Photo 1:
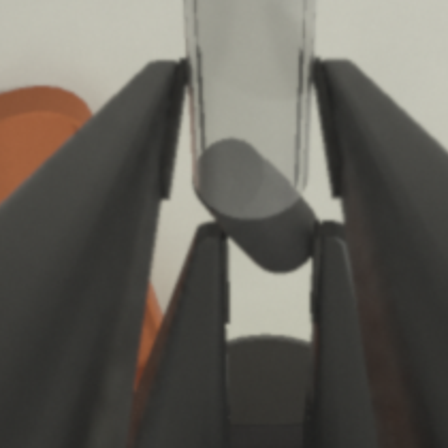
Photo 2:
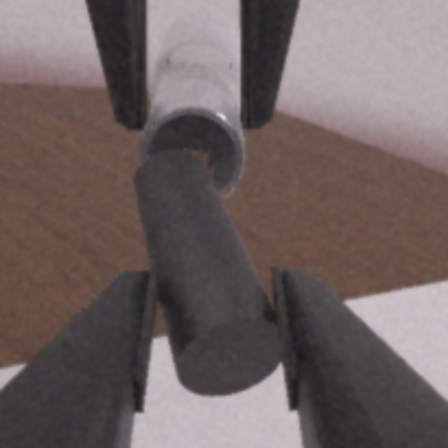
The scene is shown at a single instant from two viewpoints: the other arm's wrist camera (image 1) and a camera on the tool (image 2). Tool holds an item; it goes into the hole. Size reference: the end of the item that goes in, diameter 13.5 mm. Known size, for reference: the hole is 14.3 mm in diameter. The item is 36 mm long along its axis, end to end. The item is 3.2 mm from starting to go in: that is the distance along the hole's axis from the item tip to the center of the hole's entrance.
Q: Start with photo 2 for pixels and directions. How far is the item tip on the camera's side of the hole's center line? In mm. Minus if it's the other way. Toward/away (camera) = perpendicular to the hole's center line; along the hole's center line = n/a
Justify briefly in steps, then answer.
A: Photo 2: tip at (169, 177), hole at (191, 158)
Photo 1: tip at (227, 174), hole at (250, 171)
Let g be the gap along the axis, d the offset away from photo 2's camera, and s the offset to the right in photo 2
s ≈ -3.1 mm
In photo 2 it looks 3.3 mm out along the axis: 0.27 g + 0.96 d + 0.04 s = 3.3
In photo 1 it looks 0.4 mm out along the axis: 0.65 g - 0.75 d - 0.1 s = 0.4
Solving: g = 3.2 mm, d = 2.7 mm
So: -2.7

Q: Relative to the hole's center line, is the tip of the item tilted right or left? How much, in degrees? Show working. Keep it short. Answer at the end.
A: Tip at (169, 177)
30 mm back along its center line: (220, 323)
If it were straight, that would be at (157, 249)
The difference has a component of 72.9 px right
At about 8.0 px/mm, that's 72.9 / 8.0 = 9.1 mm
Its tail end leans asin(9.1 / 30) = 18° that way, so its tip points left
So: left, 18 deg

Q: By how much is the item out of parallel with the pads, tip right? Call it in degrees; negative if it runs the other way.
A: -15

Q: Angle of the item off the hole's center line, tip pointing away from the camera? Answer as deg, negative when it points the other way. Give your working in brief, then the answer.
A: Tip at (169, 177)
30 mm back along its center line: (220, 323)
If it were straight, that would be at (157, 249)
The difference has a component of 77.6 px away from the camera
At about 7.47 px/mm, that's 77.6 / 7.47 = 10.4 mm
Its tail end leans asin(10.4 / 30) = 20° that way, so its tip points toward the camera
So: -20
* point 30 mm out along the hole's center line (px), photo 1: (251, 296)
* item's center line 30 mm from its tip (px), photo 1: (274, 224)
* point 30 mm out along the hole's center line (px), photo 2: (186, 223)
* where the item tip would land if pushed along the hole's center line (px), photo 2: (170, 172)
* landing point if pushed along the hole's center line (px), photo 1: (227, 160)

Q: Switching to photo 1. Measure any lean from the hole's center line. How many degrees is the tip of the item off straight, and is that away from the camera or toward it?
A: 23°, toward the camera

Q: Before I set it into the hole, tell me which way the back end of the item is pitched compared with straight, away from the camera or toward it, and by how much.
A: Away from the camera by 23°
